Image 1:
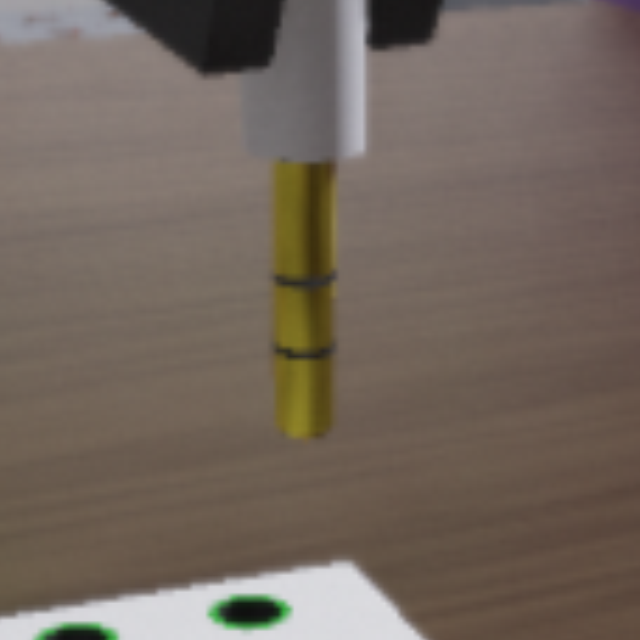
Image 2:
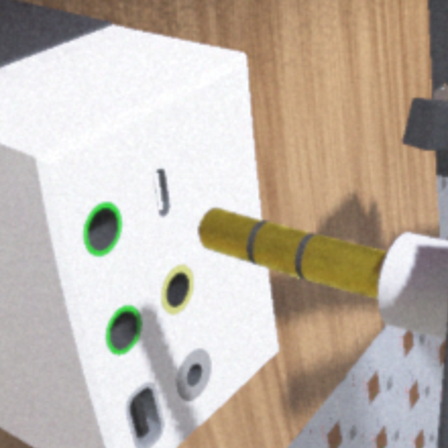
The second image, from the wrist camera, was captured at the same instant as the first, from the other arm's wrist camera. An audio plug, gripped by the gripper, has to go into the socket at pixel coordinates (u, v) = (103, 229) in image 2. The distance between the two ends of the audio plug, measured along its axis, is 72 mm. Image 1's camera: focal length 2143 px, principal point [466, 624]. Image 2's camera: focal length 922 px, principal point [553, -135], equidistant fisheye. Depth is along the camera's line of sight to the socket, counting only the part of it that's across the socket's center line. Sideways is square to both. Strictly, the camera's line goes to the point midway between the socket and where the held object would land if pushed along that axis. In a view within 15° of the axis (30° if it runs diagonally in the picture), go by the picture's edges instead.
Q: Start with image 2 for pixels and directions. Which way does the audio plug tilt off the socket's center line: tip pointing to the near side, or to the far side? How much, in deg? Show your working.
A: If it were straight, the audio plug would be seen about 55° from end-on
It's seen about 56° from end-on
Its rear end leans 56 - 55 = 1° to the far side, so its tip points to the near side
Answer: 1° to the near side
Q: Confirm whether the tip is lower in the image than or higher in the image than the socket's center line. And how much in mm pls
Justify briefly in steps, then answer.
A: Tip at [207, 226], socket at [103, 229]
Gap along the axis ≈ 20.5 mm
Pushed straight in, it lands at [103, 191]
Its miss has a component of 35.8 px toward the top of the picture
Scale that way ≈ 6.39 px/mm
Offset = 35.8 / 6.39 = 5.6 mm
Answer: 5.6 mm higher
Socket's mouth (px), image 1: [249, 612]
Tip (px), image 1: [304, 431]
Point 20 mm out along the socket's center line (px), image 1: [245, 438]
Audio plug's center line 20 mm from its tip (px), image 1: [303, 245]
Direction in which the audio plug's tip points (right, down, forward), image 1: [-0.03, 0.89, 0.45]
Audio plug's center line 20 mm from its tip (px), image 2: [330, 262]
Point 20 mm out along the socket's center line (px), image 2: [204, 266]
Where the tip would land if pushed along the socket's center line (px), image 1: [306, 608]
